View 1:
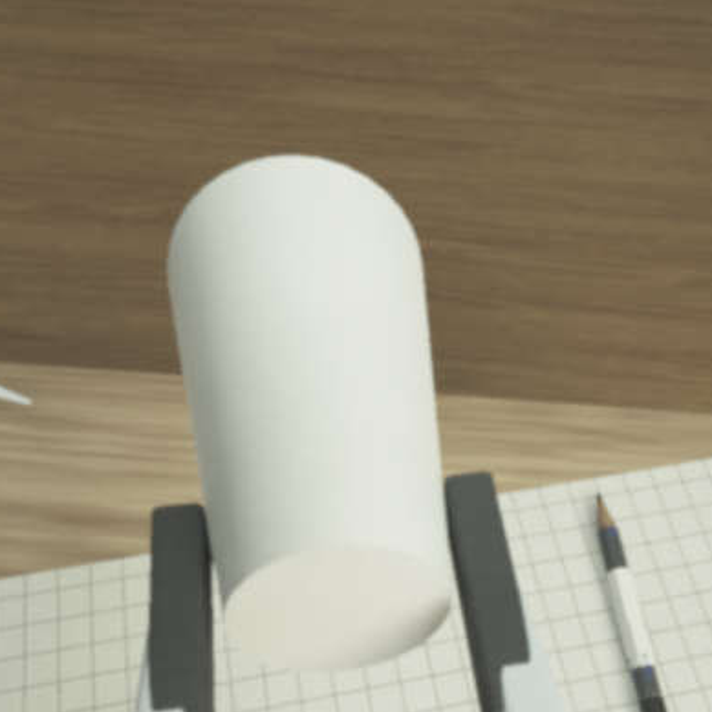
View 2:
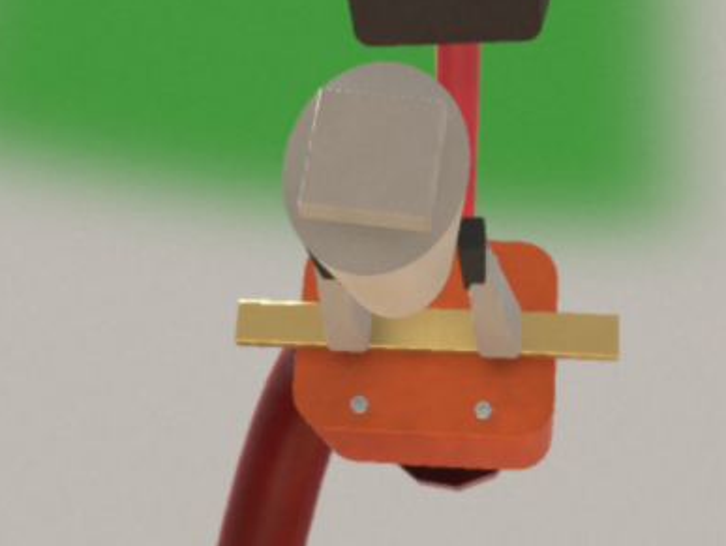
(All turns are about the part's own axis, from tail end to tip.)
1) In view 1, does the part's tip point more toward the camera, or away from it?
away
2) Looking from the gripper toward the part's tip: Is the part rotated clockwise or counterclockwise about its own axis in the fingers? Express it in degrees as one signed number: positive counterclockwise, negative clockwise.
5
